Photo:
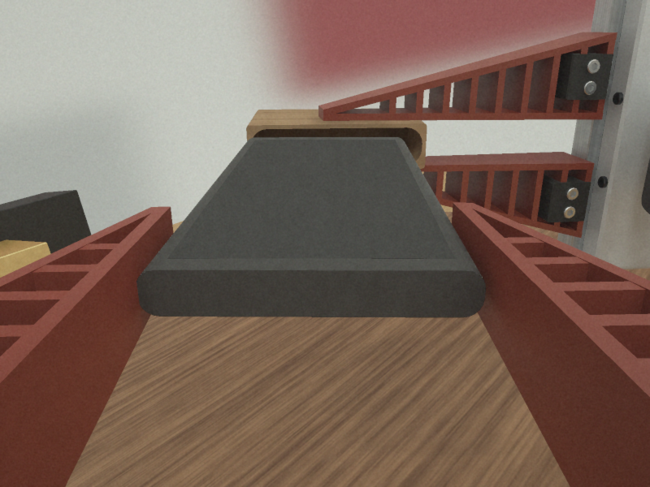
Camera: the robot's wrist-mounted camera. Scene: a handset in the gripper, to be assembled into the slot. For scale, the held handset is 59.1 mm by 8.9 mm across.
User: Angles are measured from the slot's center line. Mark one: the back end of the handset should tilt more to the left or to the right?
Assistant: right
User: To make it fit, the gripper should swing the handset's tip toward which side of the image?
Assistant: Left
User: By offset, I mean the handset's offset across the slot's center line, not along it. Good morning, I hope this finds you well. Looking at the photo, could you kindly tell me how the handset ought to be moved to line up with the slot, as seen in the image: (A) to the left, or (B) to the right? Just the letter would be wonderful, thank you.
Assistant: B
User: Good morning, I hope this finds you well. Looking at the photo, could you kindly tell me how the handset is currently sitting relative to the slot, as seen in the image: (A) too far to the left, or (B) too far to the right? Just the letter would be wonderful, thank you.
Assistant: A
